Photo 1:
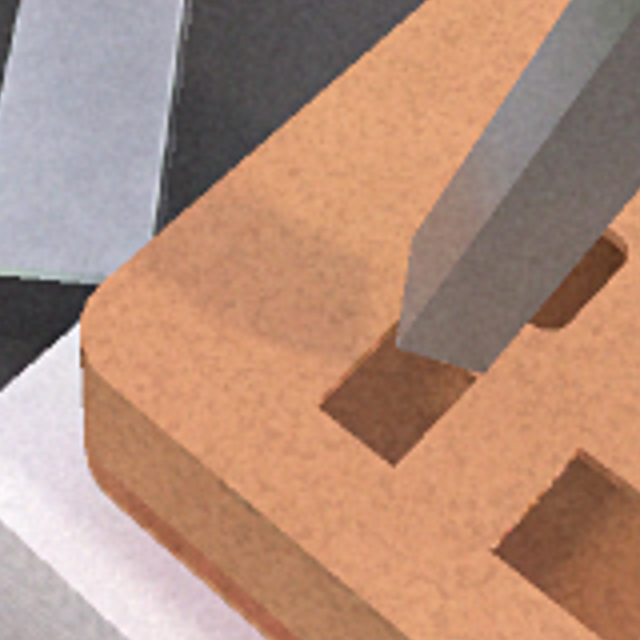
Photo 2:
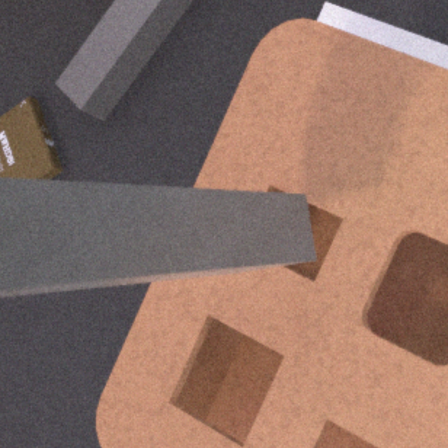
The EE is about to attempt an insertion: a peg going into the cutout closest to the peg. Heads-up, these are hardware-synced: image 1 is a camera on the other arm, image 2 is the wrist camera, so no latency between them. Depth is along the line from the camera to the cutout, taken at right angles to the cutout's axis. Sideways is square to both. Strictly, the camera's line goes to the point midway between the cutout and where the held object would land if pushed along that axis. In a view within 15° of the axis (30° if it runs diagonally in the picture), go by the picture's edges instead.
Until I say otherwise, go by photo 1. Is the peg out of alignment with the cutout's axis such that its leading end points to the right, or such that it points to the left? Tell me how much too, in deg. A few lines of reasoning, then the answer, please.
Leading end at [445, 307]
30 mm back along its center line: [551, 165]
If it were straight, that would be at [485, 136]
The difference has a component of 70.9 px to the right
At about 10.75 px/mm, that's 70.9 / 10.75 = 6.6 mm
Its rear end leans asin(6.6 / 30) = 13° that way, so its leading end points to the left
=> 13° left
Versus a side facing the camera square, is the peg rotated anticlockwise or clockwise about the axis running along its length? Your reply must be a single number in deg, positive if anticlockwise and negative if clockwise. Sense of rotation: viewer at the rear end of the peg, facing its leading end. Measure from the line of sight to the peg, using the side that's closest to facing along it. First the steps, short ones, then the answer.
Across its leading end, its midline runs from [407, 296] to [483, 319]
Square to the camera, that would run from [412, 283] to [478, 332]
So it's rolled about 24° anticlockwise
=> 24
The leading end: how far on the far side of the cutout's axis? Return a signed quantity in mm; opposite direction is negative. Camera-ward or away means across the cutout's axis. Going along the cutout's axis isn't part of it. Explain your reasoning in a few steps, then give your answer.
Photo 1: leading end at [445, 307], cutout at [395, 391]
Photo 2: leading end at [273, 234], cutout at [291, 232]
Let g be the gap along the axis, d the offset away from photo 1's camera, and s the offset to the right in photo 1
s ≈ 3.3 mm
In photo 1 it looks 10.0 mm out along the axis: 0.52 g + 0.85 d - 0.01 s = 10.0
In photo 2 it looks 2.4 mm out along the axis: 0.53 g - 0.77 d - 0.35 s = 2.4
Solving: g = 12.6 mm, d = 4.1 mm
=> 4.1
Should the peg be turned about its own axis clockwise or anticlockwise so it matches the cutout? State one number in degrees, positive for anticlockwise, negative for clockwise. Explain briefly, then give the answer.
Across its leading end, its midline runs from [407, 296] to [483, 319]
Matched to the cutout, that would run from [415, 280] to [475, 335]
So it's rolled about 31° anticlockwise
=> -31
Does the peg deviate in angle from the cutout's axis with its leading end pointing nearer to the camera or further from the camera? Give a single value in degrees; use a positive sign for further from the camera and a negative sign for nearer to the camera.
2
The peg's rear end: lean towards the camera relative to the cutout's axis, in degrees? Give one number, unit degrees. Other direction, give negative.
2
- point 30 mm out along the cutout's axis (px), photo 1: [428, 237]
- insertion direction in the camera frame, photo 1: [0.03, 0.67, 0.75]
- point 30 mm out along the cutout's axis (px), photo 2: [179, 185]
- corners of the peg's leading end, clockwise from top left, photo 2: [233, 212], [305, 198], [314, 256], [243, 268]
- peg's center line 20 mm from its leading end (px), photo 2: [189, 237]
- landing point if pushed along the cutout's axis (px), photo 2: [313, 250]
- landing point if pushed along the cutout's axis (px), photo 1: [431, 368]
